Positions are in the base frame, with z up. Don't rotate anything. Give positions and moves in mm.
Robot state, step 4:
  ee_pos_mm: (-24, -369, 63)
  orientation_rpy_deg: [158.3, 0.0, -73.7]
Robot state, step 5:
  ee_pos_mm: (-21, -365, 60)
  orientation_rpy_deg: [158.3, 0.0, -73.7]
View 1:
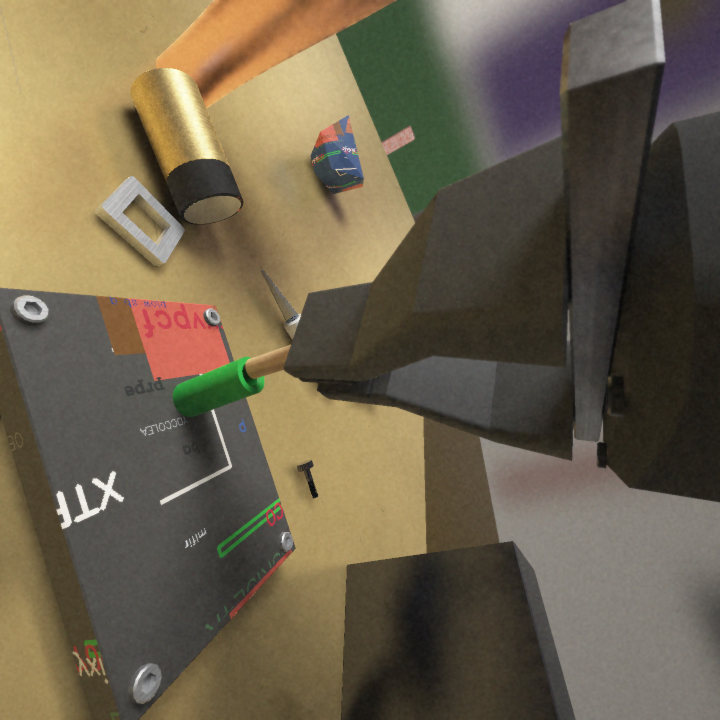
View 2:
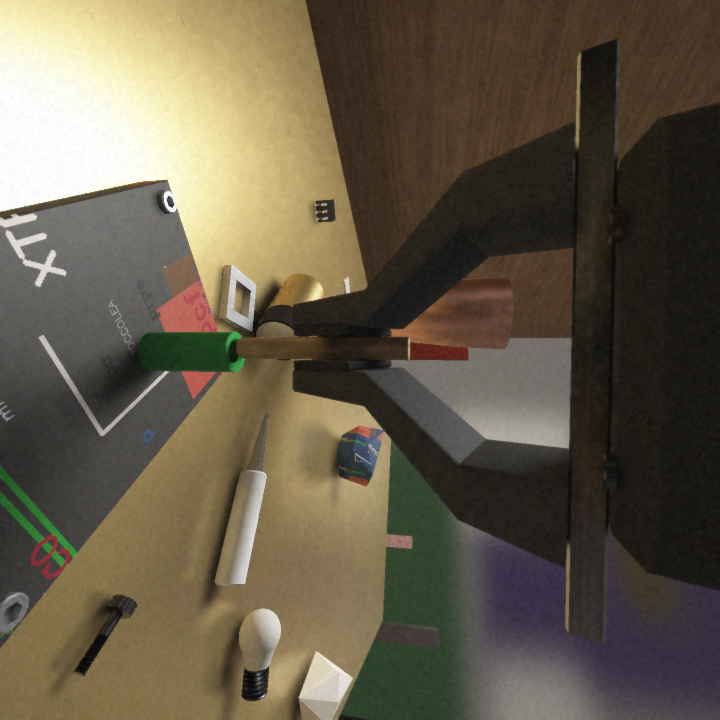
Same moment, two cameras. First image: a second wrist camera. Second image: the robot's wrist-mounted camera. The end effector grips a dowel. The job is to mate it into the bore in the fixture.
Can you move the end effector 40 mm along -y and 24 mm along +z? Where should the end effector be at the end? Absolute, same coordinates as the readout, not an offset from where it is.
(-21, -405, 84)

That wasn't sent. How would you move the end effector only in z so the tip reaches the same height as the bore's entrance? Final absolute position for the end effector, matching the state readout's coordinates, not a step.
(-21, -365, 59)

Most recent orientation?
[158.3, 0.0, -73.7]

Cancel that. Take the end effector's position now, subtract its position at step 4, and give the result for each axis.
(3, 4, -3)
